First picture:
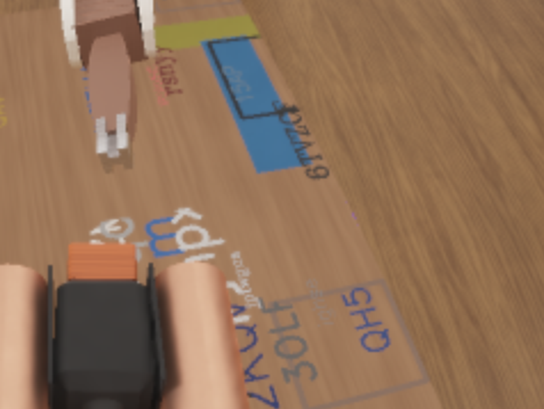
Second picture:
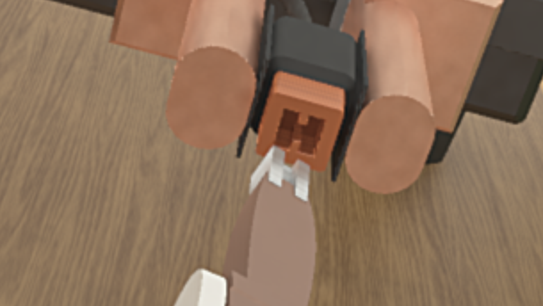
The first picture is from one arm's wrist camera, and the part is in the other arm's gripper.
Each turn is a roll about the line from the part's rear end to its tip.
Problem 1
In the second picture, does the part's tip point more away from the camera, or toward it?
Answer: away
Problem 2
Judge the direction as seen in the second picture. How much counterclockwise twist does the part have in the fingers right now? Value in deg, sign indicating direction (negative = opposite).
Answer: -7
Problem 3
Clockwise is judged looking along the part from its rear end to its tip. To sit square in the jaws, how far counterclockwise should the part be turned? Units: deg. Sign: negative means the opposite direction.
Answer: 7
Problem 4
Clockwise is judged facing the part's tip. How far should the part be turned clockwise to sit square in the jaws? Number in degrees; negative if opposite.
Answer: 7
